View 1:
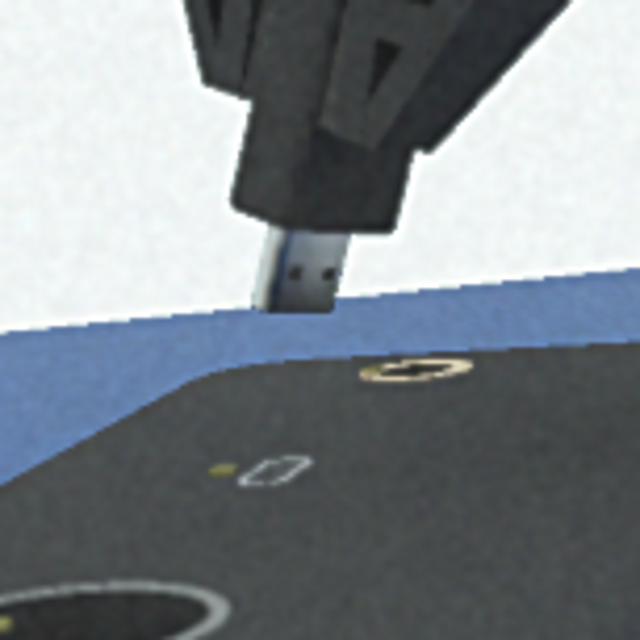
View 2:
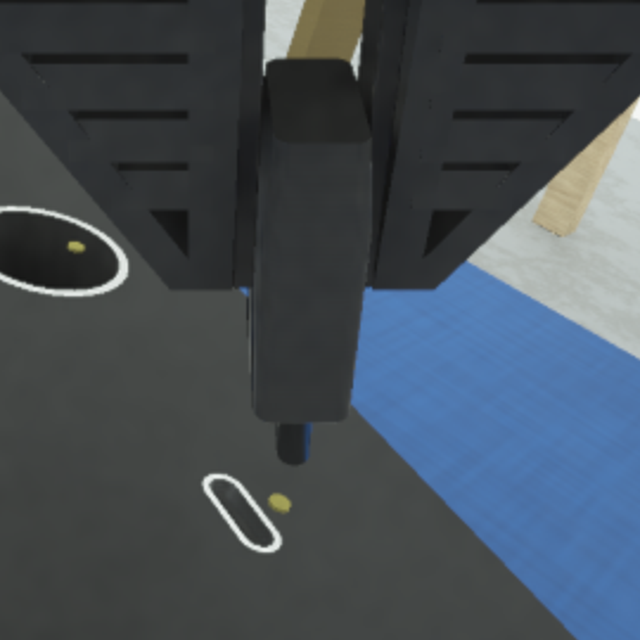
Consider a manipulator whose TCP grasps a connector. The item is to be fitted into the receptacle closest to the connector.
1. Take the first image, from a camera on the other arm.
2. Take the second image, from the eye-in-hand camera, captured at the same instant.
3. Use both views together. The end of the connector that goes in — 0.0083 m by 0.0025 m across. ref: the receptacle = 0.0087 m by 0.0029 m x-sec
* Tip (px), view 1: [291, 309]
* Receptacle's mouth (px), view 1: [275, 471]
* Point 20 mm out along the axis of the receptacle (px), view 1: [249, 213]
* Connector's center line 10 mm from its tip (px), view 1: [320, 185]
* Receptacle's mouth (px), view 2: [241, 511]
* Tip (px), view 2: [289, 428]
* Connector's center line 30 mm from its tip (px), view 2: [315, 99]
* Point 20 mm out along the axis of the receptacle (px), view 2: [314, 322]
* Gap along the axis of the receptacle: 12 mm
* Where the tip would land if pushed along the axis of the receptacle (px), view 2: [245, 540]
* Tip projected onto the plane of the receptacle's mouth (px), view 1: [306, 462]

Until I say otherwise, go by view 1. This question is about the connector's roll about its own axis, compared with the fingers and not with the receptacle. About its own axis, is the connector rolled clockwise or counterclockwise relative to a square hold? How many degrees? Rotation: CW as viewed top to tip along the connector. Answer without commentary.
0°

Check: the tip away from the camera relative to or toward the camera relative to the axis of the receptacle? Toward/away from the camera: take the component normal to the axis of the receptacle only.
Away

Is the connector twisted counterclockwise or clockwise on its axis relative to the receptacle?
Clockwise

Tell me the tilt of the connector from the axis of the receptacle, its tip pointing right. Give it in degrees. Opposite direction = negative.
-18

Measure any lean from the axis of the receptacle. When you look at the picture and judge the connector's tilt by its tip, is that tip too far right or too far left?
The tip is too far left.

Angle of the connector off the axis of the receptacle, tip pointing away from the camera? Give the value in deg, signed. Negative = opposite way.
5

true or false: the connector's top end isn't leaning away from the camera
true
